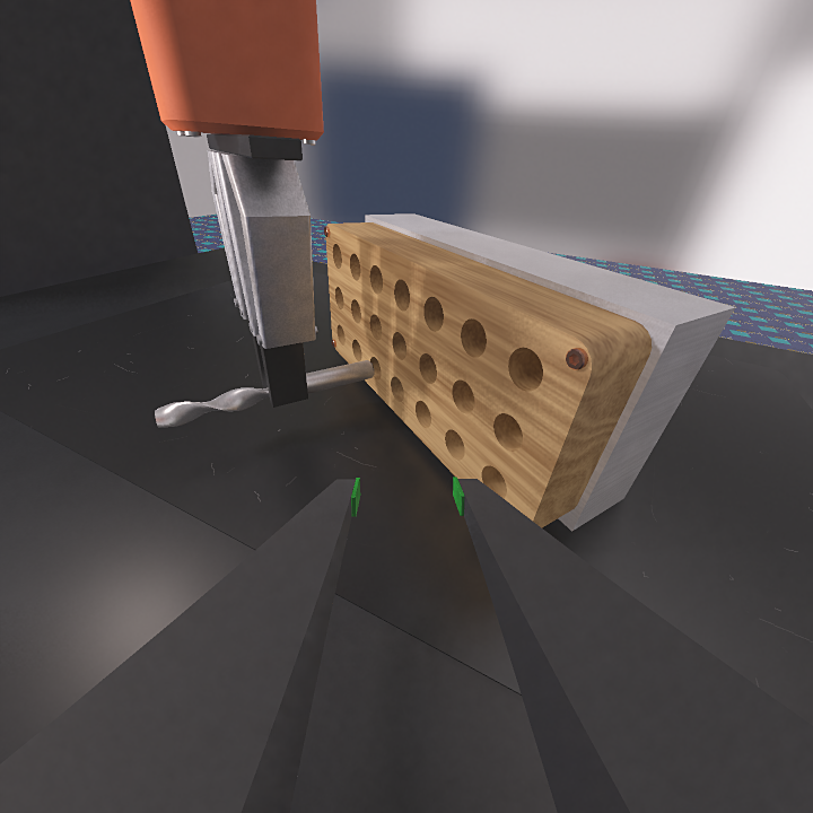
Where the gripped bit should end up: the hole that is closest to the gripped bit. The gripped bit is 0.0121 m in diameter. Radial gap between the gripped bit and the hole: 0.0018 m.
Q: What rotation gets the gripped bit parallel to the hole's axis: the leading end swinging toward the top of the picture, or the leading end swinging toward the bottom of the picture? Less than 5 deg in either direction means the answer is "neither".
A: neither

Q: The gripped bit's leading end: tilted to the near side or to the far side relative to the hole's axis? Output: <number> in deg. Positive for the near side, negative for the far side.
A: 0

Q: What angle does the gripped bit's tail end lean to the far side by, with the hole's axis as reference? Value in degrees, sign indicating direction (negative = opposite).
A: 0

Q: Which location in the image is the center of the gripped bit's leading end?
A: [371, 368]

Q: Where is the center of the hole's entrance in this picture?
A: [375, 368]

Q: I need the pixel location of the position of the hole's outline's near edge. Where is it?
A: [380, 367]

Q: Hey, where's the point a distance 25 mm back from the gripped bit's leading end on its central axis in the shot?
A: [334, 377]

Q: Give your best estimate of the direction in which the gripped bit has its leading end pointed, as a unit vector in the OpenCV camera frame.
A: [0.85, -0.26, 0.45]

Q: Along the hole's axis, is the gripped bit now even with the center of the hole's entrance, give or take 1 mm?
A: no

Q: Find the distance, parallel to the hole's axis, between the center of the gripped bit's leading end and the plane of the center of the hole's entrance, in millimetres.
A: 3 mm

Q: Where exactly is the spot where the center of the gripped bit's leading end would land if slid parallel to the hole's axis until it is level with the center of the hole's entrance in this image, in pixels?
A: [375, 367]

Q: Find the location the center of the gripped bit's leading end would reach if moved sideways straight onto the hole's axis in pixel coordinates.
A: [371, 369]

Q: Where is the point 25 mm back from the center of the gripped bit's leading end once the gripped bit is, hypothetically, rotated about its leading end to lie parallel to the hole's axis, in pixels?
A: [334, 377]
